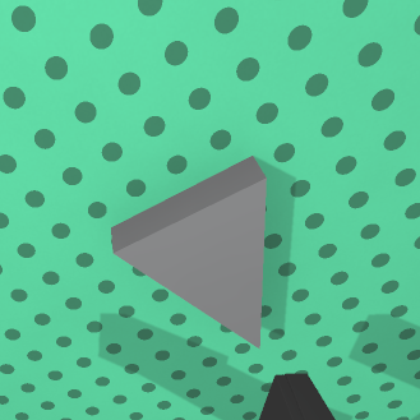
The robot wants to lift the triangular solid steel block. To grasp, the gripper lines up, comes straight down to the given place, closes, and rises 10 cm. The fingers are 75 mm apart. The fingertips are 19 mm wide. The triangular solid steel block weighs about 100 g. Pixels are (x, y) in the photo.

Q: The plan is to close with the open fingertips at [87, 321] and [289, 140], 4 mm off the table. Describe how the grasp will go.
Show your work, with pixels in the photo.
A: Way in: clear.
The fingers overlap it by 8 mm from their tips.
Width at the pads: 38 mm
Once gripped, the pads press on it head-on.
Weight: about 100 g
Center of mass: [209, 254], 10 mm horizontally from the middle of where it's gripped
The pads can hold that.
Answer: It's held firmly, and lifts cleanly.
